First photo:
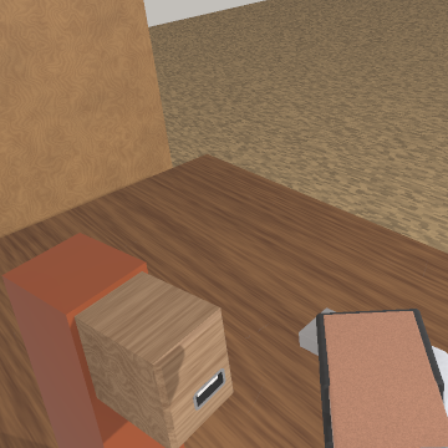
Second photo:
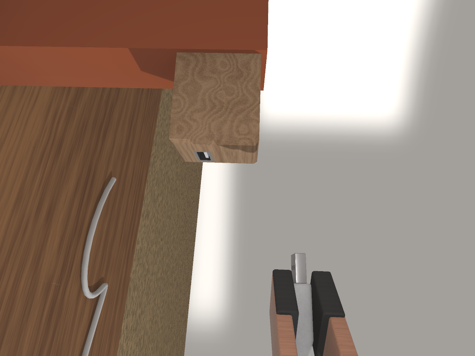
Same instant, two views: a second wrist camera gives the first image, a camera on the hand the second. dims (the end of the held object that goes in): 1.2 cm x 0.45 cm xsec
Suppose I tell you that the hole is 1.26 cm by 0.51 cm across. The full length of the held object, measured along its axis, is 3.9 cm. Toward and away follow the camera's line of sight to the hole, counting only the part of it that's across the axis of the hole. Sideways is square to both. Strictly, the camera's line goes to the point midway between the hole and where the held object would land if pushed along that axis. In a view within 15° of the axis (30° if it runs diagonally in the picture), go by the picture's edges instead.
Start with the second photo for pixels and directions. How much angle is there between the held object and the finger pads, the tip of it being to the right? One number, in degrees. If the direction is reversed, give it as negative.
-1

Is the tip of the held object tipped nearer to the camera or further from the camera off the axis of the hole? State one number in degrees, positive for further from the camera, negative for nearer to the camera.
+4

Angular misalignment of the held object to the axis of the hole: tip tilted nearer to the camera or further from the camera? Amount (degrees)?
Further, 4°

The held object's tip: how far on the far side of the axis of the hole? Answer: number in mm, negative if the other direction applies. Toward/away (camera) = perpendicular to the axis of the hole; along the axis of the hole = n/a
+3.0

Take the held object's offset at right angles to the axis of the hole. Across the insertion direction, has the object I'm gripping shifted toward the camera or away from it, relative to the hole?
It has shifted away from the camera.
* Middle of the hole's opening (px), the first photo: (209, 388)
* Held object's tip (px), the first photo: (313, 326)
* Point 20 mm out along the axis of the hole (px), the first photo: (256, 416)
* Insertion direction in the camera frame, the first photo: [-0.78, -0.17, 0.60]
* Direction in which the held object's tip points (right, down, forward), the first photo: [-0.74, -0.18, 0.65]
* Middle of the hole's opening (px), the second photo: (204, 156)
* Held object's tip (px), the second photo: (298, 254)
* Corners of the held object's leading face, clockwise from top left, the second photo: (290, 254), (294, 252), (305, 253), (300, 255)
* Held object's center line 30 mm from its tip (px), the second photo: (300, 330)
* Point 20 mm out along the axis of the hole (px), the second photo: (201, 199)
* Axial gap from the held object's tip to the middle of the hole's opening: 41.9 mm
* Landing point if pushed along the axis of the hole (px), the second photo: (297, 160)
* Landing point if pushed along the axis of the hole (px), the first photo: (197, 276)

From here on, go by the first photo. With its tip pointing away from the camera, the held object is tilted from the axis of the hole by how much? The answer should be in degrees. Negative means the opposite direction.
+3
